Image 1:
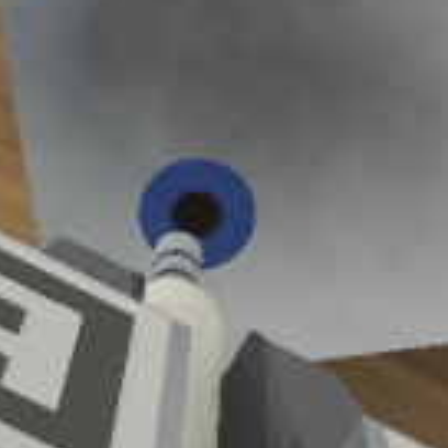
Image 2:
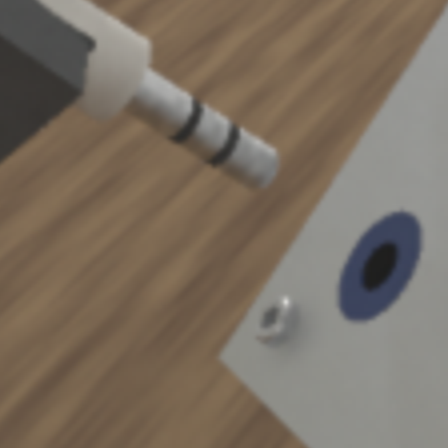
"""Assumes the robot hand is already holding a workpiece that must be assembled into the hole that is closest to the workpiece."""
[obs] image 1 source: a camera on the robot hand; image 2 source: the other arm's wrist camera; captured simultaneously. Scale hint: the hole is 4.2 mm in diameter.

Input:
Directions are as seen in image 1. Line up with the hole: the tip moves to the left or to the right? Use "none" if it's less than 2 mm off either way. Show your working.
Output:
Tip at (178, 252), hole at (197, 214)
Gap along the axis ≈ 12.1 mm
Pushed straight in, it lands at (181, 198)
Its miss has a component of 16.2 px to the left
Scale that way ≈ 12.33 px/mm
Offset = 16.2 / 12.33 = 1.3 mm
Answer: none
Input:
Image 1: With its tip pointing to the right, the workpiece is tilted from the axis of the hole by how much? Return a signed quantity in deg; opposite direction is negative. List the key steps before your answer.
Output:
Tip at (178, 252)
10 mm back along its center line: (171, 305)
If it were straight, that would be at (175, 307)
The difference has a component of 4.2 px to the left
At about 15.08 px/mm, that's 4.2 / 15.08 = 0.3 mm
Its back end leans asin(0.3 / 10) = 2° that way, so its tip points to the right
Answer: 2
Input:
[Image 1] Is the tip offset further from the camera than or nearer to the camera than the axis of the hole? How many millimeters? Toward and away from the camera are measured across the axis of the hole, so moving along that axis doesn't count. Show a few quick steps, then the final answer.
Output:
Image 1: tip at (178, 252), hole at (197, 214)
Image 2: tip at (267, 173), hole at (379, 266)
Let g be the gap along the axis, d the offset away from image 1's camera, and s the offset to the right in image 1
s ≈ -1.3 mm
In image 1 it looks 2.7 mm out along the axis: 0.34 g + 0.94 d + 0.02 s = 2.7
In image 2 it looks 10.7 mm out along the axis: 0.85 g + 0.13 d - 0.51 s = 10.7
Solving: g = 12.0 mm, d = -1.5 mm
Answer: nearer, 1.5 mm
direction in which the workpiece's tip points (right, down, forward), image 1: [0.03, -0.25, 0.97]
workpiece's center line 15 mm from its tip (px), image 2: (109, 73)
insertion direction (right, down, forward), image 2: [0.71, 0.43, 0.56]
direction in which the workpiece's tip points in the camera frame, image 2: [0.71, 0.45, 0.54]
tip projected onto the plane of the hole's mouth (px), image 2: (385, 245)
